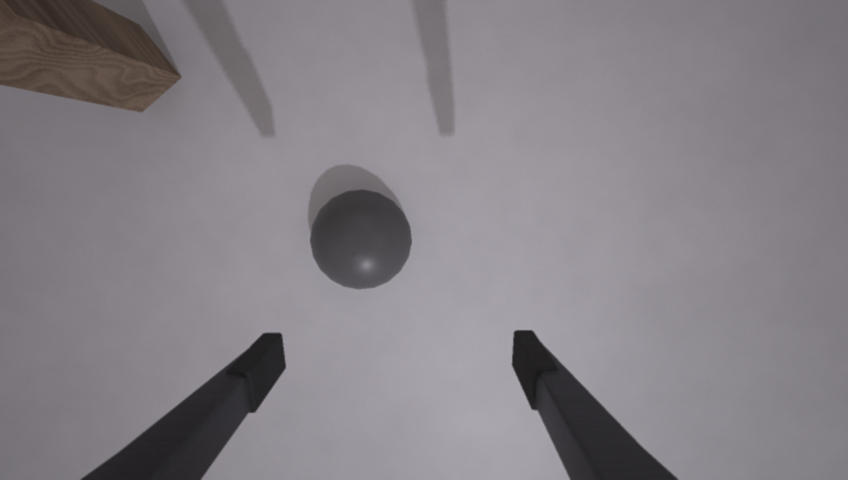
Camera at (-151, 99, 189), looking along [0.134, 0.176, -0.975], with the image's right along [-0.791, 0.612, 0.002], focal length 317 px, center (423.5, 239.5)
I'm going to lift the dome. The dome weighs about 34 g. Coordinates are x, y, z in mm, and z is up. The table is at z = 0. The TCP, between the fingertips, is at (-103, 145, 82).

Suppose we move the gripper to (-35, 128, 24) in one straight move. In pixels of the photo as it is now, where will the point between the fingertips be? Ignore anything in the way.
(295, 336)

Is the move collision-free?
Yes

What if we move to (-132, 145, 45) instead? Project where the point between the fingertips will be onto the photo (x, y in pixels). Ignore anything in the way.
(450, 273)

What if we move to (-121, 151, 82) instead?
(445, 335)

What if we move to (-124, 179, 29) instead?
(474, 318)

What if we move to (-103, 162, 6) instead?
(424, 299)

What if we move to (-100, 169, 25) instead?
(428, 326)

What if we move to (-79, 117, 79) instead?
(302, 326)

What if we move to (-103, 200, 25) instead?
(465, 361)
